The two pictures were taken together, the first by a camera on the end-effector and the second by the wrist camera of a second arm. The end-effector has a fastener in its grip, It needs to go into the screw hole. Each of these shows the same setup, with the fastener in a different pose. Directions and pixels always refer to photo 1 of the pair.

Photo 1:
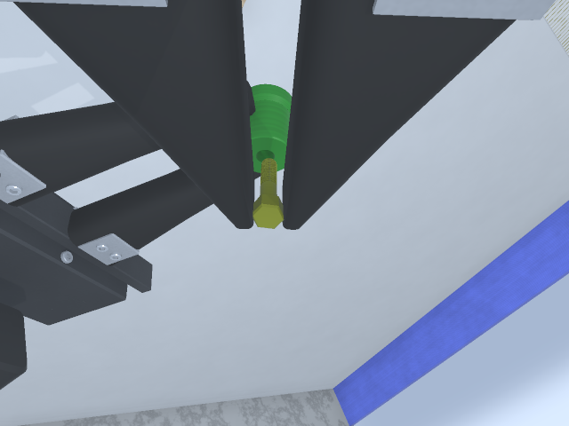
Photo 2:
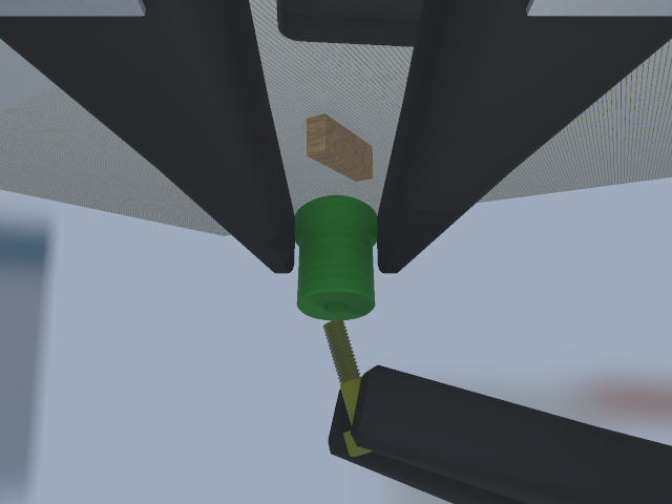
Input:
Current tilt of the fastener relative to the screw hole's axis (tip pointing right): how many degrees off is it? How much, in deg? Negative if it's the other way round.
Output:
0
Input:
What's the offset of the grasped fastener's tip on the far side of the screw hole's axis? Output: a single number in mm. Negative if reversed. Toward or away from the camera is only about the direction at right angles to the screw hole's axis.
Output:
0
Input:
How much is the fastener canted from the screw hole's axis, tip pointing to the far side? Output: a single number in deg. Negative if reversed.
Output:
18
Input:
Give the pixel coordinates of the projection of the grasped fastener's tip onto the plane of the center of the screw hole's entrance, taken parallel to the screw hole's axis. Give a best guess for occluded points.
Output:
(269, 156)

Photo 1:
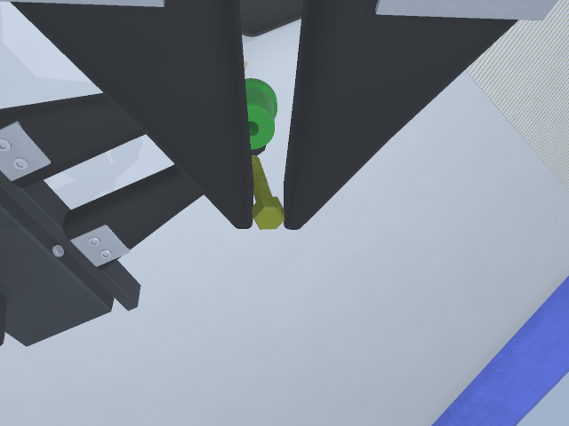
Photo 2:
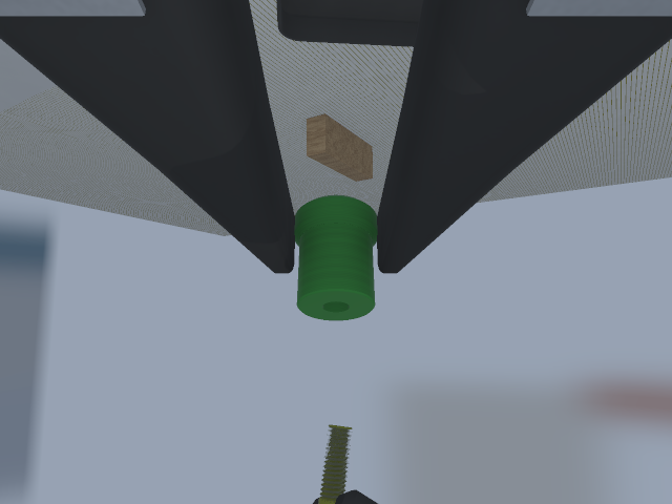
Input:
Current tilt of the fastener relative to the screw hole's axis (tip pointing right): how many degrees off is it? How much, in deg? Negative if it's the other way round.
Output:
-12
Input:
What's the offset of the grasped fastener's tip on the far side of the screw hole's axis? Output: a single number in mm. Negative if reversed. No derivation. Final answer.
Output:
-1
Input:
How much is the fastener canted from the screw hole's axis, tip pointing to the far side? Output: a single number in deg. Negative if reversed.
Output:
-3
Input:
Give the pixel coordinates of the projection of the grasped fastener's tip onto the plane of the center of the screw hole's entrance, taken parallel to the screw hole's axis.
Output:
(253, 125)

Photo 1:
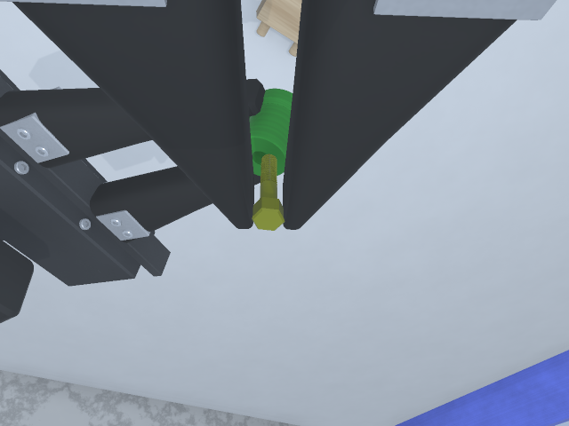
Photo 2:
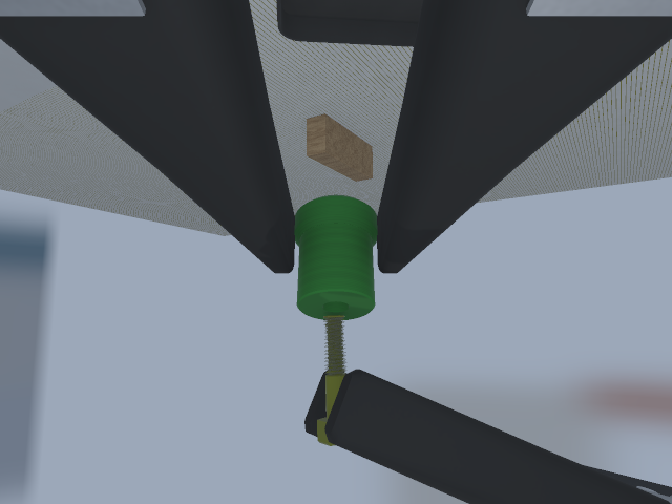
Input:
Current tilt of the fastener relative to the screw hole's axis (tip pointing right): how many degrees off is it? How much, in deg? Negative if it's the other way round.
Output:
-12
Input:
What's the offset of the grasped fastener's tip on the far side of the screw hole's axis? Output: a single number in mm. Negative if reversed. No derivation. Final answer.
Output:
-2
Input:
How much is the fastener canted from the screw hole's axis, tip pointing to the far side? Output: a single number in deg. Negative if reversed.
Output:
14
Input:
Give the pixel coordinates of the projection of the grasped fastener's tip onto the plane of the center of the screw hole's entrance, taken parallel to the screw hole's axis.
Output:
(269, 158)

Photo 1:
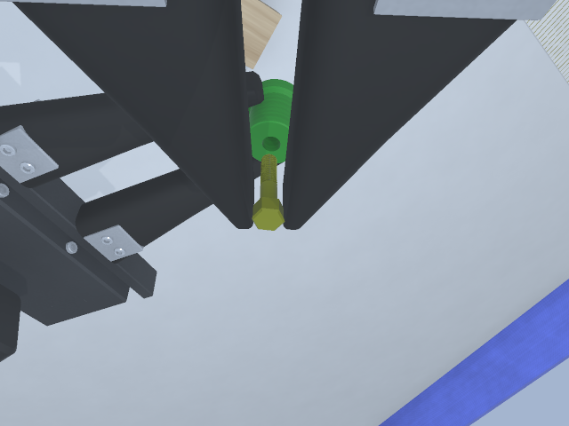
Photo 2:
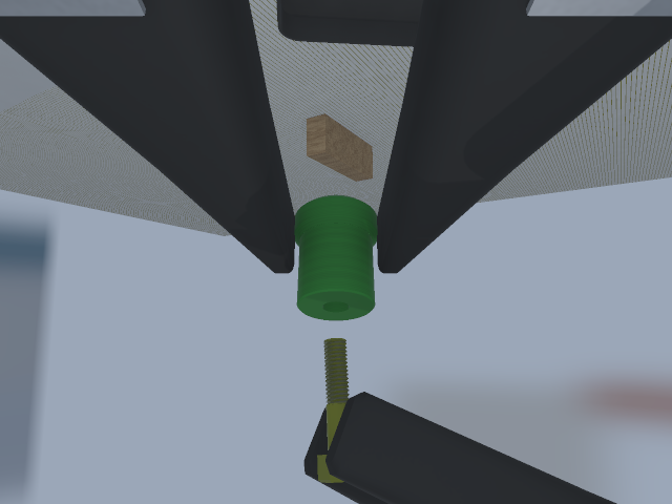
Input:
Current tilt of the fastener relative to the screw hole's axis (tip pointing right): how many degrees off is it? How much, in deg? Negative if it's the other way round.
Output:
-4
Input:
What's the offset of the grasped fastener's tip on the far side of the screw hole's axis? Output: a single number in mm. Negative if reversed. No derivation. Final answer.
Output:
0
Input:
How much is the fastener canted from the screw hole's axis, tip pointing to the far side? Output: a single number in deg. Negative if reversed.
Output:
5
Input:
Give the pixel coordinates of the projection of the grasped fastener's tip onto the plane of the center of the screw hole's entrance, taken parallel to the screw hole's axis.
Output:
(271, 144)

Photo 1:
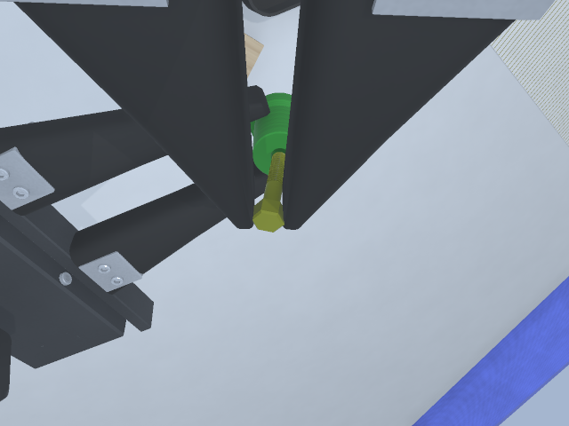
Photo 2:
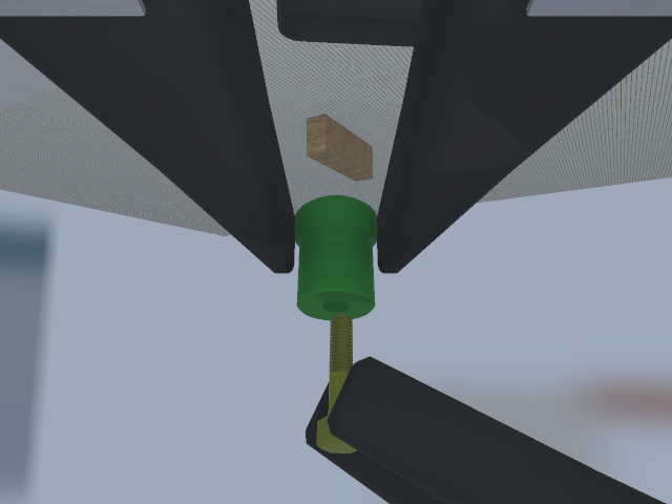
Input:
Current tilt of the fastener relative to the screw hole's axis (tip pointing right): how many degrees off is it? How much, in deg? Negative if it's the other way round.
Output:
8
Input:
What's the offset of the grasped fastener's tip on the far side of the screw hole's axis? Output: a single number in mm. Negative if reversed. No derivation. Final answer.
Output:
-1
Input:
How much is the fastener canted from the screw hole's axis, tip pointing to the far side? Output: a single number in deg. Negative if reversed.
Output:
-4
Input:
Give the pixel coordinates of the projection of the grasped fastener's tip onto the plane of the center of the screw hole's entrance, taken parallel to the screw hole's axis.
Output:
(280, 152)
